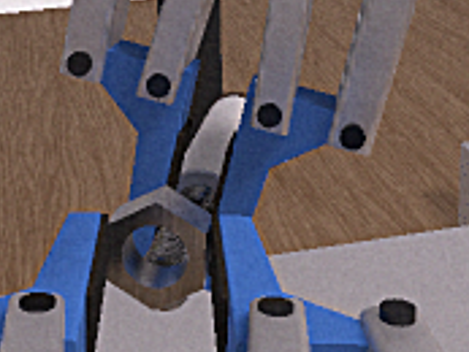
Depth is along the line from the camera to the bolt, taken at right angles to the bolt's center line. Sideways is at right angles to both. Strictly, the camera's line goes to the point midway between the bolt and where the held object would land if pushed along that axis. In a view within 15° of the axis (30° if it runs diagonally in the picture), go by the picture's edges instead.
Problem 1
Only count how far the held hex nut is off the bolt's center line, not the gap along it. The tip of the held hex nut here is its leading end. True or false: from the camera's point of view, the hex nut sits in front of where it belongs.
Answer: True
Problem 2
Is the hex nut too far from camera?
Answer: No
